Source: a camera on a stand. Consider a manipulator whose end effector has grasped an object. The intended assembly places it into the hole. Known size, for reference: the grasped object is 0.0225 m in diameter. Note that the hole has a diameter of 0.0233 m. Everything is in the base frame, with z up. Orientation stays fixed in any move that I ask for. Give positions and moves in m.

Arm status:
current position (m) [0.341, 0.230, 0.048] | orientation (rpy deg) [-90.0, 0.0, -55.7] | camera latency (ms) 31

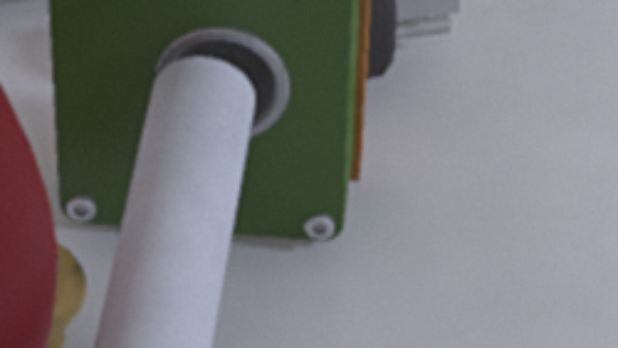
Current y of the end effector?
0.230 m
